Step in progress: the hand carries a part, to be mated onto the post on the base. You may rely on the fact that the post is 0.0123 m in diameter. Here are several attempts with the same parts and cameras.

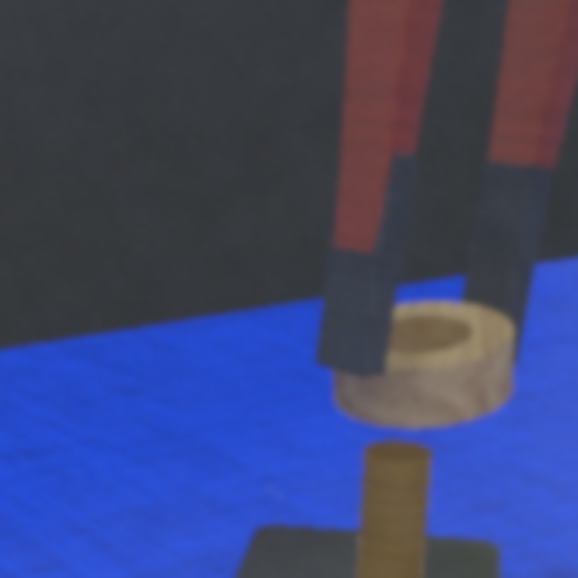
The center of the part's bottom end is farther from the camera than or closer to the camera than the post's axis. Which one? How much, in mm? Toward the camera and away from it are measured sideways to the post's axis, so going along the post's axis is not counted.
Farther, 4 mm
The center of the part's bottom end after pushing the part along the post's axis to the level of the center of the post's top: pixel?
(418, 444)

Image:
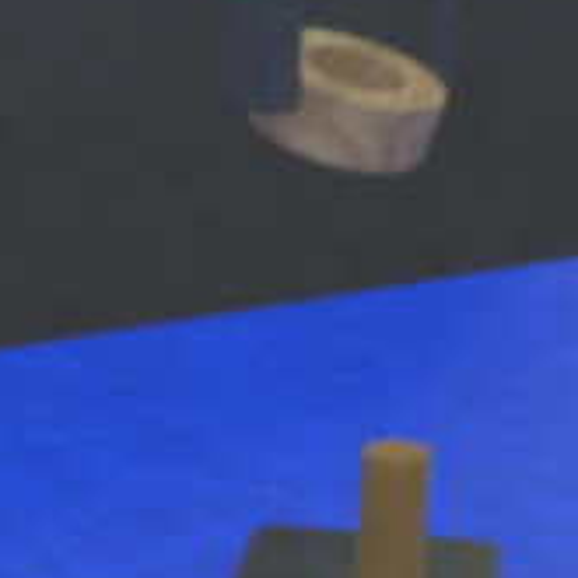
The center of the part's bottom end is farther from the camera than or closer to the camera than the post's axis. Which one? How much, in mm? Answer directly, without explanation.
Farther, 10 mm
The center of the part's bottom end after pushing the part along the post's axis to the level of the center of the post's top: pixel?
(321, 430)

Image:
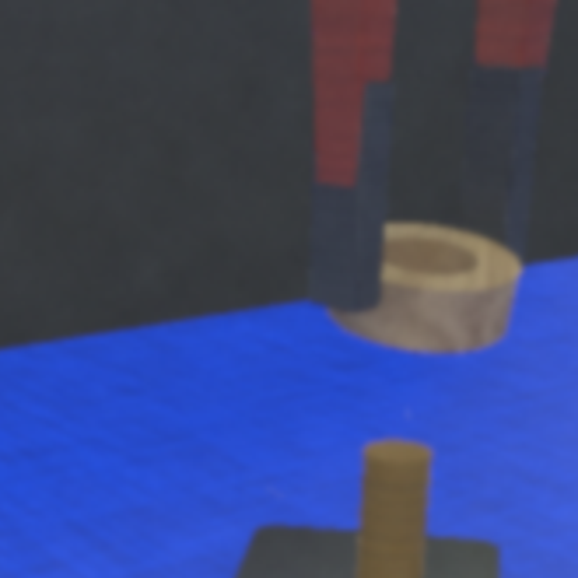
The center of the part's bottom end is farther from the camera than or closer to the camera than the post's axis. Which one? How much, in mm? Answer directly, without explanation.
Farther, 3 mm
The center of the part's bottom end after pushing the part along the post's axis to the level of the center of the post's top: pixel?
(406, 445)

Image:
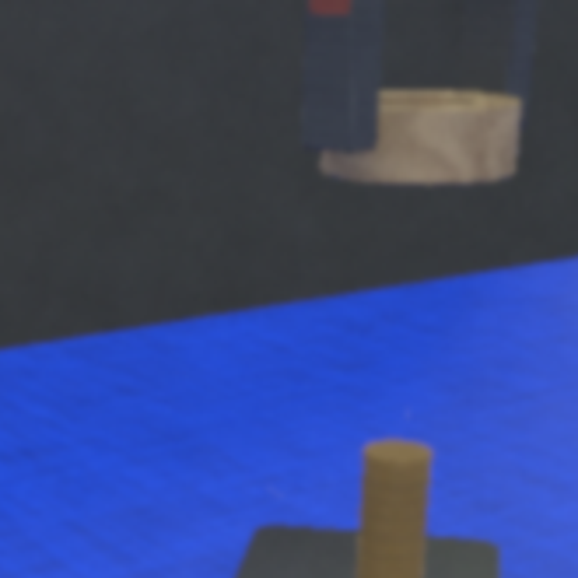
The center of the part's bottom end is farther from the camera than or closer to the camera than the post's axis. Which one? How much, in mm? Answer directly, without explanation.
0 mm
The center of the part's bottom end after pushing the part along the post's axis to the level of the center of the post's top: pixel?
(397, 450)

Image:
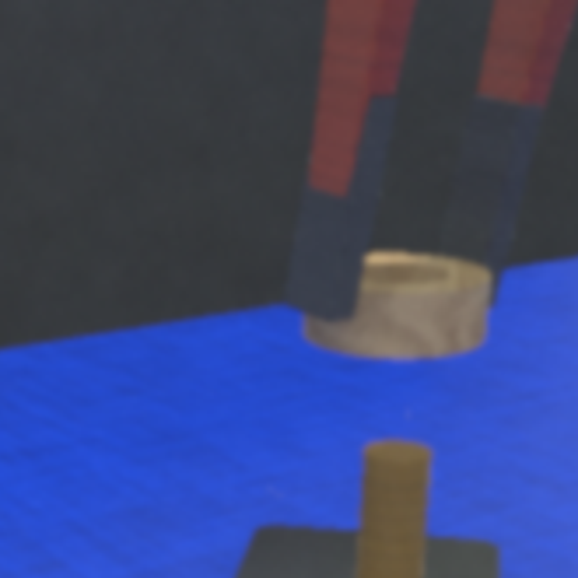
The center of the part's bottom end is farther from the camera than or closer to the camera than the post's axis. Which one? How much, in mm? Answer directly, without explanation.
Farther, 2 mm
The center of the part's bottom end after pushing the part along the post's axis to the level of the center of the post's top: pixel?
(386, 447)

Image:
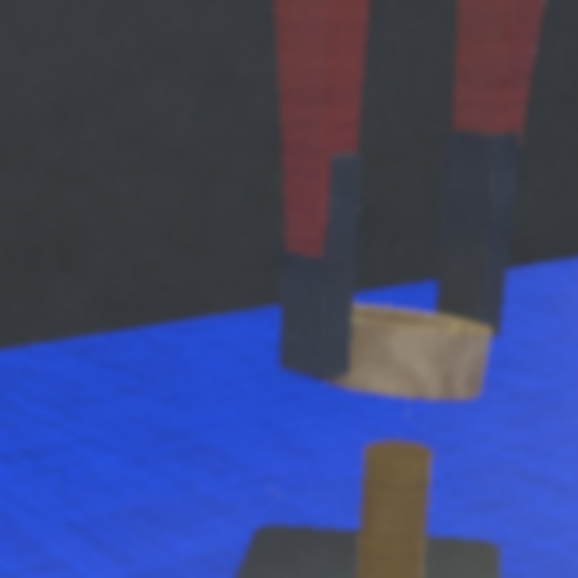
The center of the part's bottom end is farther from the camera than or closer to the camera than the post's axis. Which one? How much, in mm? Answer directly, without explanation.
Closer, 3 mm
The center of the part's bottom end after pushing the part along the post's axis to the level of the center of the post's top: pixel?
(384, 455)

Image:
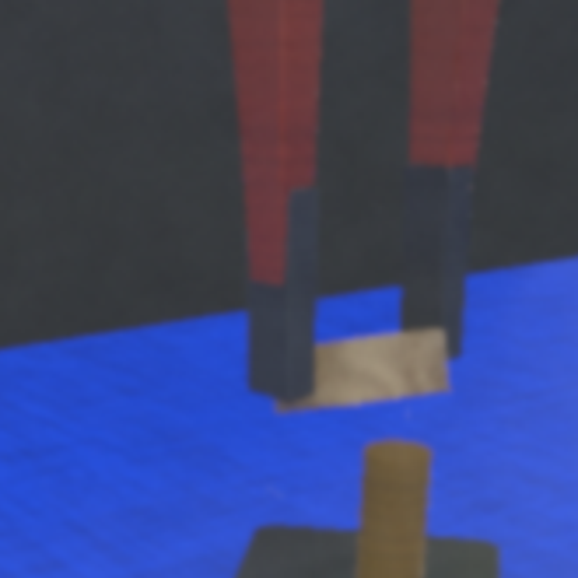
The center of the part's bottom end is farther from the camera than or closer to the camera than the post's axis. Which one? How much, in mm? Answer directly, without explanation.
Farther, 6 mm
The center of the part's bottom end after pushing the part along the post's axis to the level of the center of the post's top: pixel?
(359, 438)

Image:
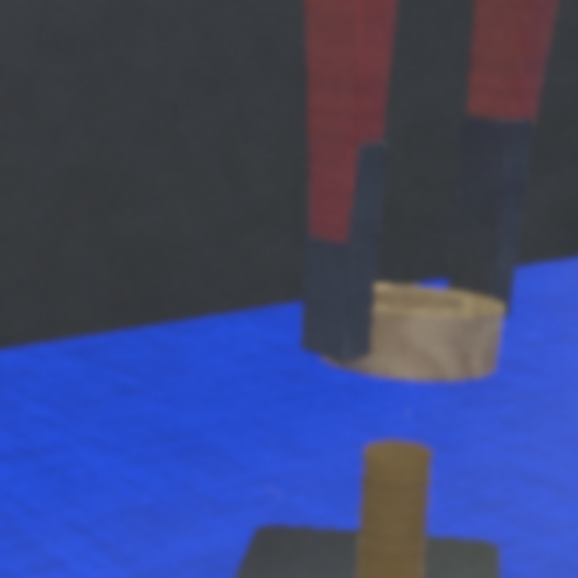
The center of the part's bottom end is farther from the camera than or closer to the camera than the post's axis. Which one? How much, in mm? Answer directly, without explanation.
Farther, 6 mm
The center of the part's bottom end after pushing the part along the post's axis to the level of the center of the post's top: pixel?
(400, 440)
